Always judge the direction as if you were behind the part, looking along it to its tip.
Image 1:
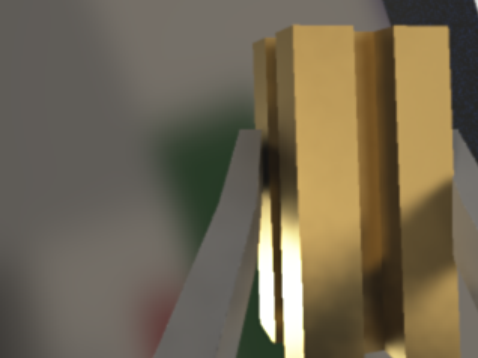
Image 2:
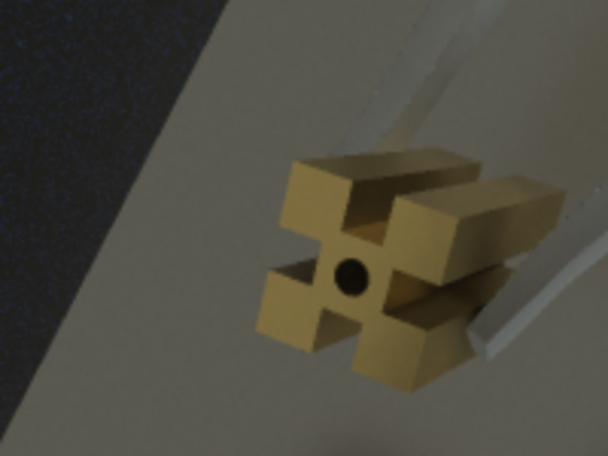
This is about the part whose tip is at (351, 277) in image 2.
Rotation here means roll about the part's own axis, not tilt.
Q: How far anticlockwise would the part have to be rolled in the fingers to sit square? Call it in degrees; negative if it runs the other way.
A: 17
